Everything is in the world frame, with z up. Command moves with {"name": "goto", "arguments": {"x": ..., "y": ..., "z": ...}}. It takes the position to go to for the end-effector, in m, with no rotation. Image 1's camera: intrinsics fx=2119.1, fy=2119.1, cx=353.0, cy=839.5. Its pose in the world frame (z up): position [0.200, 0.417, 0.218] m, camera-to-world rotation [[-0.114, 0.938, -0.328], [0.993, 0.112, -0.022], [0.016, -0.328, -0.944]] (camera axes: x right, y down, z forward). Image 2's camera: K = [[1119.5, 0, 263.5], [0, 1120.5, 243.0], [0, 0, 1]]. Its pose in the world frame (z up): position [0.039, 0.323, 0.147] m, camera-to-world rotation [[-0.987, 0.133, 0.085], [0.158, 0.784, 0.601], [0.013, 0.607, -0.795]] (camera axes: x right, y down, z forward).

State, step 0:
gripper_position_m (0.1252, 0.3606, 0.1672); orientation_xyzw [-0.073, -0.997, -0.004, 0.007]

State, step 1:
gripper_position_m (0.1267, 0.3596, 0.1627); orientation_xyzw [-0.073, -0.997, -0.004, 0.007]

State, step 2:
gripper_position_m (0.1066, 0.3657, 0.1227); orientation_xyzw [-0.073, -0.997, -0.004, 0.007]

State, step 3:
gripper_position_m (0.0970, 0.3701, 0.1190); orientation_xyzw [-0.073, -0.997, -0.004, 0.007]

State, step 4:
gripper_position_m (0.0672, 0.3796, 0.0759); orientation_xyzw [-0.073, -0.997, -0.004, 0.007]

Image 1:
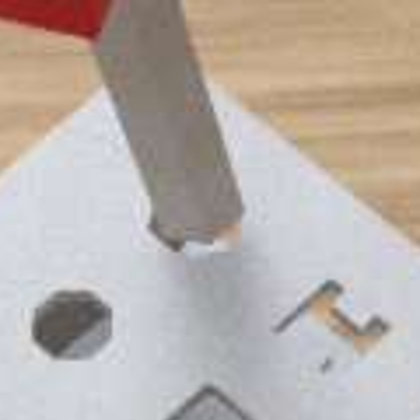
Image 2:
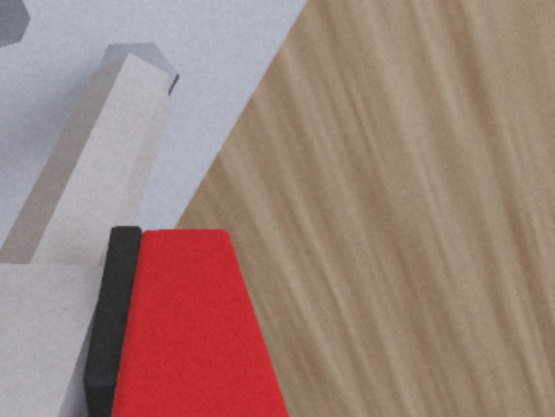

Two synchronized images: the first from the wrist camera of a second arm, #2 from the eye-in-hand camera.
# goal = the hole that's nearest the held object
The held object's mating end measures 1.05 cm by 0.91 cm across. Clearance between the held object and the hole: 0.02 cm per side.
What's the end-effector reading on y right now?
0.3796

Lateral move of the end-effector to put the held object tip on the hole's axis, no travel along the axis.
{"name": "goto", "arguments": {"x": 0.0668, "y": 0.3791, "z": 0.0759}}

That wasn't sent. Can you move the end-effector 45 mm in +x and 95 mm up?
{"name": "goto", "arguments": {"x": 0.1122, "y": 0.3796, "z": 0.1709}}
